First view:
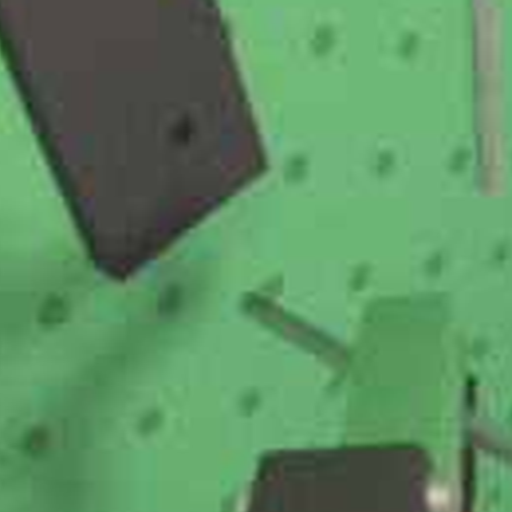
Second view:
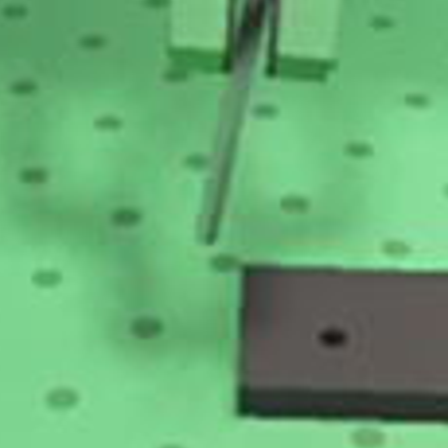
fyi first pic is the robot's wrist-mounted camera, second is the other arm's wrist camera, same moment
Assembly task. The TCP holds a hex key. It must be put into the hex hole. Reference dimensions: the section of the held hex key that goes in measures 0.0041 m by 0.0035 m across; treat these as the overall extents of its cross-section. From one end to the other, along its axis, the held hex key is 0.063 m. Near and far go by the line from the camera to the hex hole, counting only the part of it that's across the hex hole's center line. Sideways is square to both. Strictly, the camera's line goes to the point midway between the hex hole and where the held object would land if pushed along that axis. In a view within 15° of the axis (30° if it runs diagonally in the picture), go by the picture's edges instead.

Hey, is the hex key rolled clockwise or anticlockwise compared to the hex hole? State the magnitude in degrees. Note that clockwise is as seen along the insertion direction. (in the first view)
Can't tell exactly from this view: somewhere between 21° clockwise and 17° anticlockwise. I'd look again from closer, or from another side.

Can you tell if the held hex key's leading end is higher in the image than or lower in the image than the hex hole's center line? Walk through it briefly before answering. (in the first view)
Leading end at [249, 303], hex hole at [183, 133]
Gap along the axis ≈ 12.8 mm
Pushed straight in, it lands at [190, 267]
Its miss has a component of 113.5 px toward the bottom of the picture
Scale that way ≈ 7.08 px/mm
Offset = 113.5 / 7.08 = 16.0 mm
=> Lower

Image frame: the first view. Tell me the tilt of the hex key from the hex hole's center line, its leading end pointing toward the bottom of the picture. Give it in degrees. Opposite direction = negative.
0

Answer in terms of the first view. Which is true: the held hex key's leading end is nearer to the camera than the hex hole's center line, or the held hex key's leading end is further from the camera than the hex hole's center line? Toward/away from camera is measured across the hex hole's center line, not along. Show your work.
The first view: leading end at [249, 303], hex hole at [183, 133]
The second view: leading end at [204, 239], hex hole at [332, 337]
Let g be the gap along the axis, d the offset away from the first view's camera, and s the offset downward in the first view
s ≈ 16.0 mm
In the first view it looks 17.8 mm out along the axis: 0.68 g + 0.73 d - 0.05 s = 17.8
In the second view it looks 13.2 mm out along the axis: 0.76 g - 0.37 d + 0.53 s = 13.2
Solving: g = 12.8 mm, d = 13.5 mm
=> Further

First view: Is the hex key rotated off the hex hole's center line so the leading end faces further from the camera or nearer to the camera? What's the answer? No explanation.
Further

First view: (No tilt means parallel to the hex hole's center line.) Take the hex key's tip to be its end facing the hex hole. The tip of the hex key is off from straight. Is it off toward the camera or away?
away
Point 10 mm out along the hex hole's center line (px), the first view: [230, 157]
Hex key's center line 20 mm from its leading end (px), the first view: [336, 354]
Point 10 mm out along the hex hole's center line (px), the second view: [336, 286]
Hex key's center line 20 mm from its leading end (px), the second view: [229, 125]
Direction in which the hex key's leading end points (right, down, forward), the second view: [-0.16, 0.80, 0.58]
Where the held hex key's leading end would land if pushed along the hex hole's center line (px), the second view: [204, 305]
